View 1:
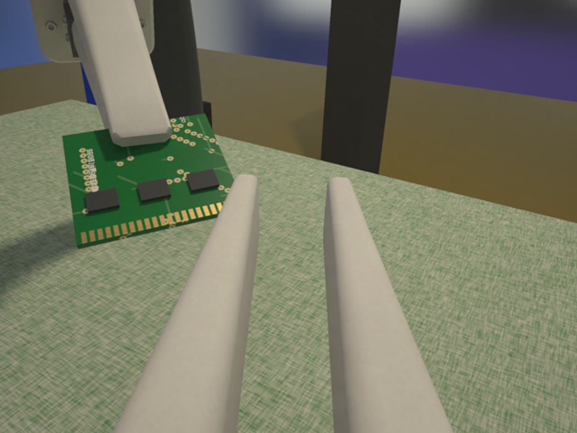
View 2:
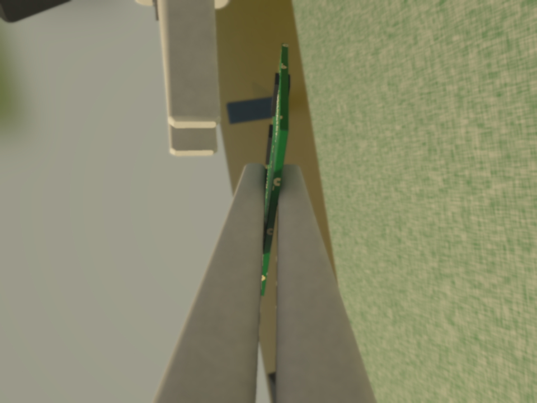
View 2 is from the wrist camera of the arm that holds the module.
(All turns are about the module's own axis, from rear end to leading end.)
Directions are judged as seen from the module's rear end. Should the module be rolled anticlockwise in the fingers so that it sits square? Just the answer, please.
yes
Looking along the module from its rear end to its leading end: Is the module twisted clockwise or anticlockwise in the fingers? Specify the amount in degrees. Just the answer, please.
5 degrees clockwise
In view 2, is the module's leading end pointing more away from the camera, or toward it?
away
